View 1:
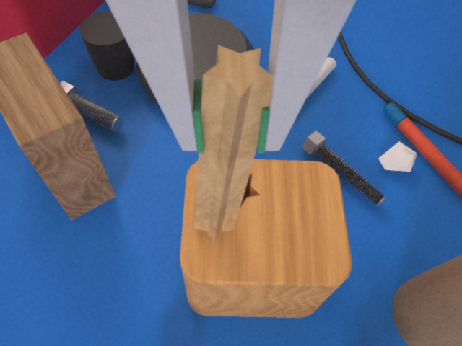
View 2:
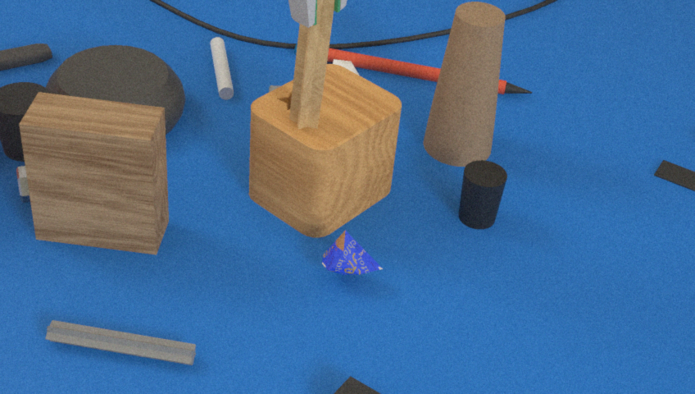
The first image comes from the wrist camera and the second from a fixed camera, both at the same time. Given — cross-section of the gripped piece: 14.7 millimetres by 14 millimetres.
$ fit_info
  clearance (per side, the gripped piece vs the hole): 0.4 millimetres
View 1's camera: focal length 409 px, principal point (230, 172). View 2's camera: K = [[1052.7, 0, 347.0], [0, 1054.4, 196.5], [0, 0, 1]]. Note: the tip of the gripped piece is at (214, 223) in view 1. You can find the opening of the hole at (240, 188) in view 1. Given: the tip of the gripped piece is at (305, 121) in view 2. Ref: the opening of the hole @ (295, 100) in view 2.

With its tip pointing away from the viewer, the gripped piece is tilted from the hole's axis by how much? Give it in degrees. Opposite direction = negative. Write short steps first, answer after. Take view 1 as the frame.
Tip at (214, 223)
50 mm back along its center line: (226, 151)
If it were straight, that would be at (216, 148)
The difference has a component of 2.2 px toward the viewer
At about 3.06 px/mm, that's 2.2 / 3.06 = 0.7 mm
Its rear end leans asin(0.7 / 50) = 1° that way, so its tip points away from the viewer
Answer: 1
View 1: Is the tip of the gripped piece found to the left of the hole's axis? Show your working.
Tip at (214, 223), hole at (240, 188)
Gap along the axis ≈ 0.6 mm
Pushed straight in, it lands at (214, 223)
Its miss has a component of 22.6 px to the left
Scale that way ≈ 2.58 px/mm
Offset = 22.6 / 2.58 = 8.8 mm
Answer: Yes
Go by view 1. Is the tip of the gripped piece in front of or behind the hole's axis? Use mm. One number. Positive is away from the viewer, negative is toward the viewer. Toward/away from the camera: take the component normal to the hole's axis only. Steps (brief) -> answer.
View 1: tip at (214, 223), hole at (240, 188)
View 2: tip at (305, 121), hole at (295, 100)
Let g be the gap along the axis, d the offset away from view 1's camera, and s the offset to the right in view 1
s ≈ -8.7 mm
In view 1 it looks -14.3 mm out along the axis: 0.48 g + 0.87 d + 0.05 s = -14.3
In view 2 it looks -9.4 mm out along the axis: 0.83 g + 0.4 d + 0.39 s = -9.4
Solving: g = 0.6 mm, d = -16.3 mm
Answer: -16.3
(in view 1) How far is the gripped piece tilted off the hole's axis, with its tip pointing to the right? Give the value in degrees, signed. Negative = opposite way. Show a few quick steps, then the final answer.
Tip at (214, 223)
50 mm back along its center line: (226, 151)
If it were straight, that would be at (216, 148)
The difference has a component of 10.2 px to the right
At about 3.69 px/mm, that's 10.2 / 3.69 = 2.8 mm
Its rear end leans asin(2.8 / 50) = 3° that way, so its tip points to the left
Answer: -3
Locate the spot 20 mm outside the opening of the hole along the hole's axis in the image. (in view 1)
(243, 161)
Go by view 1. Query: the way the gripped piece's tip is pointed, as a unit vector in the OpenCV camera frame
[-0.10, 0.49, 0.86]
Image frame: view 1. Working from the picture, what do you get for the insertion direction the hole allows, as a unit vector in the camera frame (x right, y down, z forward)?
[-0.04, 0.51, 0.86]
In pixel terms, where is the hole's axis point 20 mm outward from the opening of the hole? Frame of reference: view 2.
(297, 65)
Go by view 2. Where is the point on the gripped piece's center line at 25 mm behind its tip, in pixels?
(310, 76)
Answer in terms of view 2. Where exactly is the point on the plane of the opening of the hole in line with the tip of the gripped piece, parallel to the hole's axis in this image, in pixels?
(305, 122)
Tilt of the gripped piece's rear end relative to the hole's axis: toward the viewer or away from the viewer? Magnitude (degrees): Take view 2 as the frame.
2 degrees away
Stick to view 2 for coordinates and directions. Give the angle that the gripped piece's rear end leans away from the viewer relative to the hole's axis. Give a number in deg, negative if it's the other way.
2
